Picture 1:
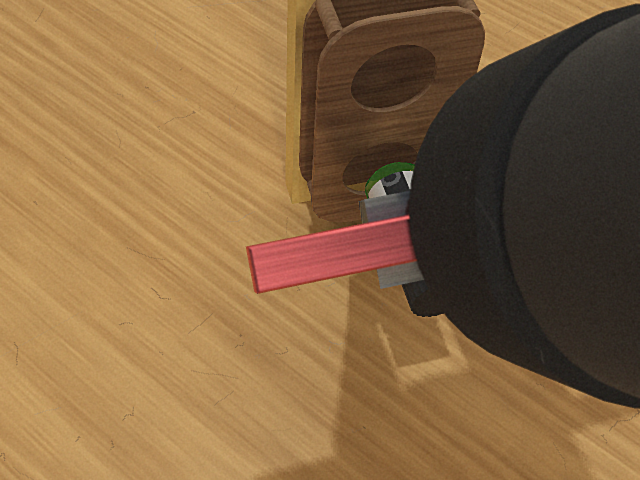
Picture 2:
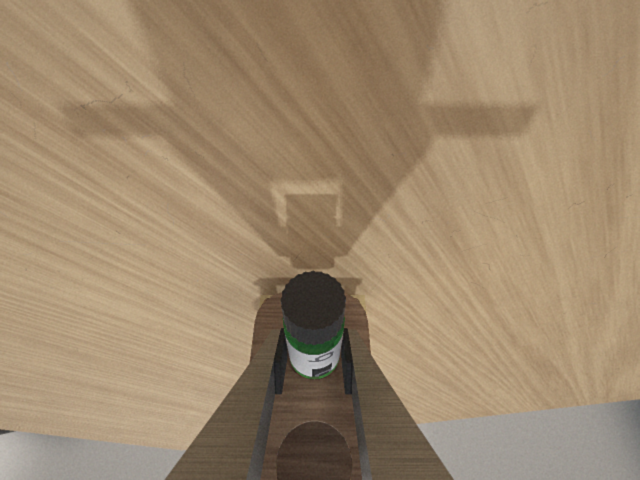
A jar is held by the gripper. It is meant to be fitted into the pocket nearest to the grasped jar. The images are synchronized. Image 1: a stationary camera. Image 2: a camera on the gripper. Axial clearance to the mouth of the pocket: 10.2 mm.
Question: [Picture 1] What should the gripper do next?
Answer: Move the jar 6.7 mm farther from the camera. Then push it straight in.
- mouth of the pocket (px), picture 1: (380, 169)
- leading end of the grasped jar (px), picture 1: (391, 178)
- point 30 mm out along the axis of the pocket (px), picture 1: (407, 235)
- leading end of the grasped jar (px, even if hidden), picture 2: (314, 354)
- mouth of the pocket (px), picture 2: (315, 346)
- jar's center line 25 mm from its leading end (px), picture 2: (314, 331)
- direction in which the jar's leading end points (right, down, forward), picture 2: [-0.01, 0.60, 0.80]
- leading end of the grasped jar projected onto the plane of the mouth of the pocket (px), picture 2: (314, 362)
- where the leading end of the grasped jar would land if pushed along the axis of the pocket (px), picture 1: (382, 156)

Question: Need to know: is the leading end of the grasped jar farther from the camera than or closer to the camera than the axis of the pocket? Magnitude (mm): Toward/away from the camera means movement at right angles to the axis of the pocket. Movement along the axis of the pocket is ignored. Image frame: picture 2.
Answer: 7.1 mm closer
